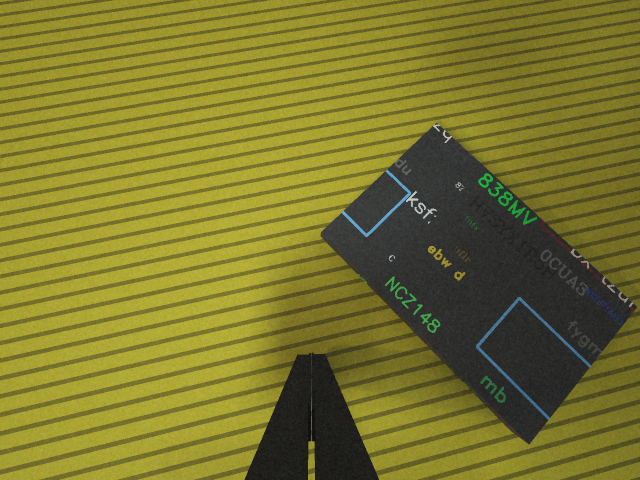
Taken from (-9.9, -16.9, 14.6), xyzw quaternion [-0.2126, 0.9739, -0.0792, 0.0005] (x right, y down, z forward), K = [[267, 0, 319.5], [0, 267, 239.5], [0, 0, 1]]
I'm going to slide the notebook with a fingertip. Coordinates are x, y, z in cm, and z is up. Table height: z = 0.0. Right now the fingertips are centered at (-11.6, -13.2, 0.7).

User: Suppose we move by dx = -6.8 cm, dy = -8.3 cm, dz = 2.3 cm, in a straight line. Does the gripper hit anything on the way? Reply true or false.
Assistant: false

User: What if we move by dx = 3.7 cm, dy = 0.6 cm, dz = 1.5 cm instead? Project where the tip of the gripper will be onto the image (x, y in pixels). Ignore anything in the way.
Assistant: (228, 355)

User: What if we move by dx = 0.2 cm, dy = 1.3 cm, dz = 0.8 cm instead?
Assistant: (294, 399)
